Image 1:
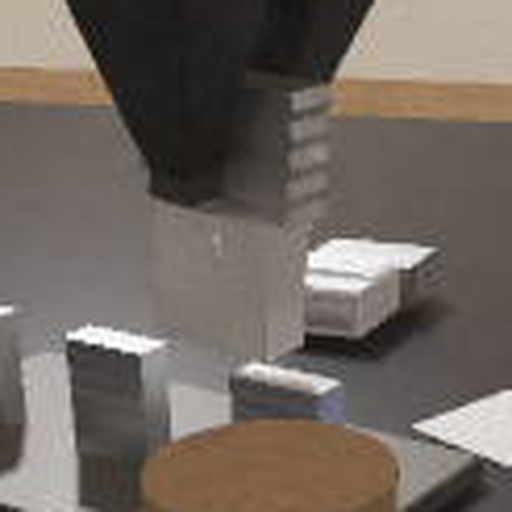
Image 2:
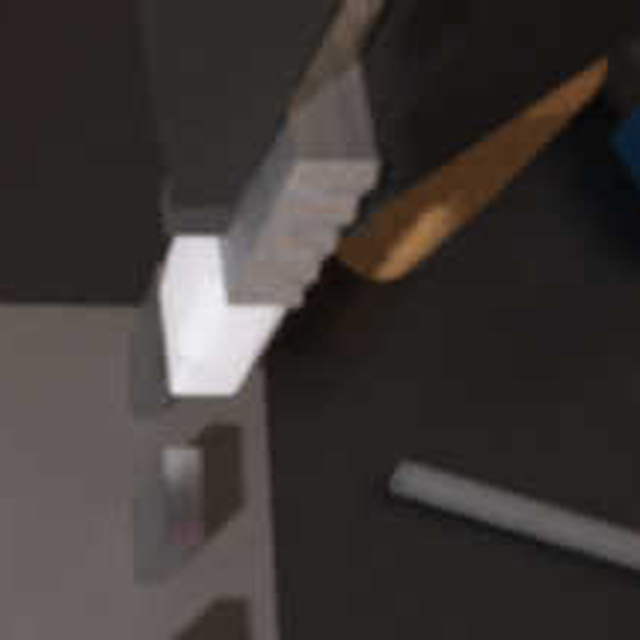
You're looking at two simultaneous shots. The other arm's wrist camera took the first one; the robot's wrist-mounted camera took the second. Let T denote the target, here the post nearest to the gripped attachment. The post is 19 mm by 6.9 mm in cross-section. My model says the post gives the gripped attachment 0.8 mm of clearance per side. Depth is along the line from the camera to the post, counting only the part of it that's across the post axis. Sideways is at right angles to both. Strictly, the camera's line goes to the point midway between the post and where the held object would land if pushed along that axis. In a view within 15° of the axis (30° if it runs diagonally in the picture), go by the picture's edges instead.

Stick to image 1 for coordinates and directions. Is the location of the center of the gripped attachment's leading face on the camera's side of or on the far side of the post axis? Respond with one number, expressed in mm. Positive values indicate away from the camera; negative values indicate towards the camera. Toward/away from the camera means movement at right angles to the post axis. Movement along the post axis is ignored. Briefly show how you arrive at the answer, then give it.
Image 1: leading end at (227, 337), post at (285, 378)
Image 2: leading end at (197, 339), post at (177, 308)
Let g be the gap along the axis, d the offset away from image 1's camera, and s the offset to the right in image 1
s ≈ -9.5 mm
In image 1 it looks 7.3 mm out along the axis: 0.94 g + 0.35 d + 0.01 s = 7.3
In image 2 it looks -3.3 mm out along the axis: 0.66 g - 0.67 d + 0.35 s = -3.3
Solving: g = 5.8 mm, d = 5.6 mm
Final answer: +5.6

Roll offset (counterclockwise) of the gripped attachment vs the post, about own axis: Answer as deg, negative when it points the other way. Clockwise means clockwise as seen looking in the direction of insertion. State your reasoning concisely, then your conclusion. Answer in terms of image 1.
Across its leading end, its midline runs from (173, 321) to (285, 355)
Matched to the post, that would run from (174, 320) to (283, 355)
So it's rolled about 2° counterclockwise
Final answer: +2

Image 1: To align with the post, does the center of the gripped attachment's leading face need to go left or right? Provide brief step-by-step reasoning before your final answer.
Leading end at (227, 337), post at (285, 378)
Gap along the axis ≈ 5.8 mm
Pushed straight on, it lands at (229, 369)
Its miss has a component of 55.2 px left
Scale that way ≈ 5.78 px/mm
Offset = 55.2 / 5.78 = 9.6 mm
Final answer: Right

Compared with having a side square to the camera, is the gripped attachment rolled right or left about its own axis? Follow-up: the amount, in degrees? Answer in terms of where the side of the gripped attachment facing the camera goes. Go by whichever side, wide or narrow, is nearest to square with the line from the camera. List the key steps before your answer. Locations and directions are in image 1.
Across its leading end, its midline runs from (173, 321) to (285, 355)
Square to the camera, that would run from (158, 335) to (297, 340)
So it's rolled about 36° left
Final answer: 36 degrees left

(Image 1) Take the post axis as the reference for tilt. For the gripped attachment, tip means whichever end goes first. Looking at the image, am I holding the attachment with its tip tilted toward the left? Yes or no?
Yes

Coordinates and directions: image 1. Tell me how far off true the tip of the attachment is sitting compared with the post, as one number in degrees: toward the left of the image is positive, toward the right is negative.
4°

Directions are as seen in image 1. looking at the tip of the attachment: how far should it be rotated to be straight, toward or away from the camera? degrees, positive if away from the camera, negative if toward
-3°

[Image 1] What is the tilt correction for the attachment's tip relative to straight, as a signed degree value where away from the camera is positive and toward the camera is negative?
-3°
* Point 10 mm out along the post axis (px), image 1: (283, 322)
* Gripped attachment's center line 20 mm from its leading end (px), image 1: (231, 226)
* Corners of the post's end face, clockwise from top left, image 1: (229, 374), (253, 362), (342, 382), (318, 394)
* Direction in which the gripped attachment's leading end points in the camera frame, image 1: [-0.05, 0.91, 0.40]
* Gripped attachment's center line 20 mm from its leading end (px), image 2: (240, 246)
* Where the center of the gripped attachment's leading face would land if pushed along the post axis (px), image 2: (186, 359)
